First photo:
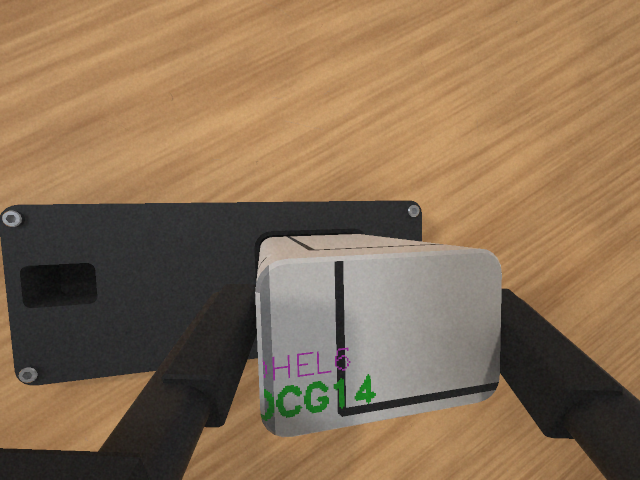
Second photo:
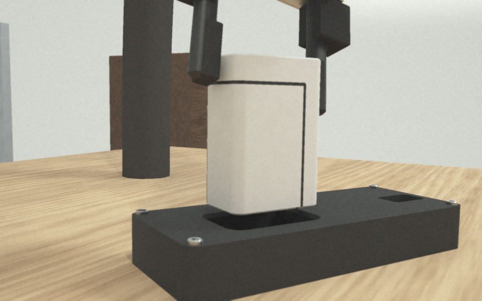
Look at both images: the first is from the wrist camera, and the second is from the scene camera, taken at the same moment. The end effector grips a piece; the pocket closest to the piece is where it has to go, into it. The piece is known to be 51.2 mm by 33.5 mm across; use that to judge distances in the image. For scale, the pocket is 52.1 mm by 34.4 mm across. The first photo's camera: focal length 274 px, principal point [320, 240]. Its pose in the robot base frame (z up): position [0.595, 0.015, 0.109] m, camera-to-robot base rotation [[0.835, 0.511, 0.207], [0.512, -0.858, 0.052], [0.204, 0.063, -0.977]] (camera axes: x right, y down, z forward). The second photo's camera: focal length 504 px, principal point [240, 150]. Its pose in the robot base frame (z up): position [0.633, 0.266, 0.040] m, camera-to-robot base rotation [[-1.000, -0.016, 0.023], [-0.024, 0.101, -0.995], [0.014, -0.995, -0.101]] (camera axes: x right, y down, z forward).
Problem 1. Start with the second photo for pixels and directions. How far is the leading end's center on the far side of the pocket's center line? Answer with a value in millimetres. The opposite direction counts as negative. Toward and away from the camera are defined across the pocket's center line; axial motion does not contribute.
-0.1
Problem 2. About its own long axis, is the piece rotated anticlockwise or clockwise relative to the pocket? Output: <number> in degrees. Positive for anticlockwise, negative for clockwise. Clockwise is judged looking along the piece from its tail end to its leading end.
0
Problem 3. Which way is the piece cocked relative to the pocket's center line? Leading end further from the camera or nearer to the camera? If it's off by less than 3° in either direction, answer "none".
none
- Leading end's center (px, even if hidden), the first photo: [317, 271]
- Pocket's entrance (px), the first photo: [314, 269]
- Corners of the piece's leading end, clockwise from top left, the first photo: [261, 239], [367, 235], [368, 301], [264, 310]
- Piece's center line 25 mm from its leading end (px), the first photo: [330, 283]
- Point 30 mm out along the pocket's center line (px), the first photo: [329, 282]
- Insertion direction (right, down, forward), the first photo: [-0.20, -0.06, 0.98]
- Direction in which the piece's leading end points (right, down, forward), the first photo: [-0.20, -0.06, 0.98]
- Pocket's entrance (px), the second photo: [261, 216]
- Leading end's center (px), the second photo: [261, 204]
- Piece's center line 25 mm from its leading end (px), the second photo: [262, 156]
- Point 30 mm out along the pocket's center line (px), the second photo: [262, 159]
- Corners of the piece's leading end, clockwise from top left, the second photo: [204, 203], [281, 195], [318, 205], [236, 215]
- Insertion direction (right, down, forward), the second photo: [-0.01, 0.99, 0.10]
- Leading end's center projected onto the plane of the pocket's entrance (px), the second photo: [261, 216]
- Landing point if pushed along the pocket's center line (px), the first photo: [315, 269]
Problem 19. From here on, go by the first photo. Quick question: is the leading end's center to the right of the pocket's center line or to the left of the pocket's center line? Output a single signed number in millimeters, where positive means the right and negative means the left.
0.1
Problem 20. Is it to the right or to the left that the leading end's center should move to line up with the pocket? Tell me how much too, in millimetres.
0.1 mm left
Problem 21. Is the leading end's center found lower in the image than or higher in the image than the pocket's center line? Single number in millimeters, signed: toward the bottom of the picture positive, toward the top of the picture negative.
-0.1
